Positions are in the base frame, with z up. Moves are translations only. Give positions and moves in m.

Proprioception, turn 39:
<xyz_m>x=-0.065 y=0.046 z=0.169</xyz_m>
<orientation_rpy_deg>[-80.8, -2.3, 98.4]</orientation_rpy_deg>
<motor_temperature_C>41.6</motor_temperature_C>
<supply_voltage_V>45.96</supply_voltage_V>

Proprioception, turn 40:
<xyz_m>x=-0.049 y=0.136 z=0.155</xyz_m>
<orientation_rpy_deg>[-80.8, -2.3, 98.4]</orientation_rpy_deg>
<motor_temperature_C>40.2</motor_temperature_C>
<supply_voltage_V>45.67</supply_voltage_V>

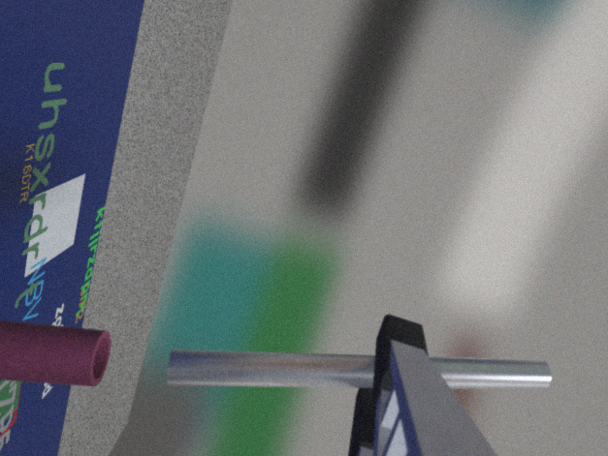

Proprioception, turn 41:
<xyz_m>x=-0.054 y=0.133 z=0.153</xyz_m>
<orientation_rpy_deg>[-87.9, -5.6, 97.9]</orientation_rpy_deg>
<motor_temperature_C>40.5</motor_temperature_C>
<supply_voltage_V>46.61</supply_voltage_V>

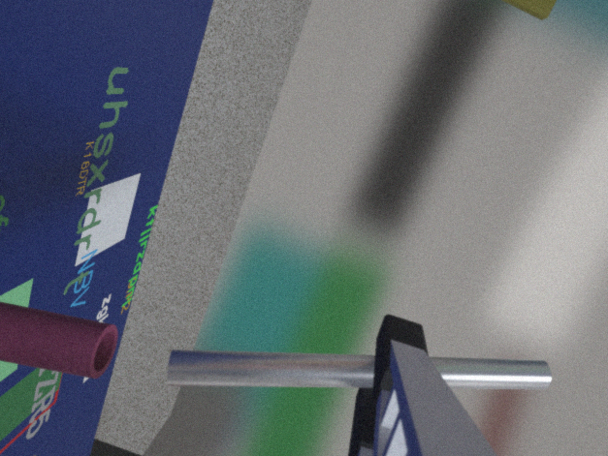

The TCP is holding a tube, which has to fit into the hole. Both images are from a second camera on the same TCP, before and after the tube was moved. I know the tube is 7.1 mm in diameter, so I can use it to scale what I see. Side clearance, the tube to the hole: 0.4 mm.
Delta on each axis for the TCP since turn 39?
x=0.011 y=0.087 z=-0.016
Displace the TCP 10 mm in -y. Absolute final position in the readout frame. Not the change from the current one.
x=-0.054 y=0.123 z=0.153
